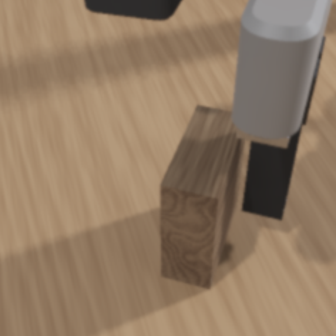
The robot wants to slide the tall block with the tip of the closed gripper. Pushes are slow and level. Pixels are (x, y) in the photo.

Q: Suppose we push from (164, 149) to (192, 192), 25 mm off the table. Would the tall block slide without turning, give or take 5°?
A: No
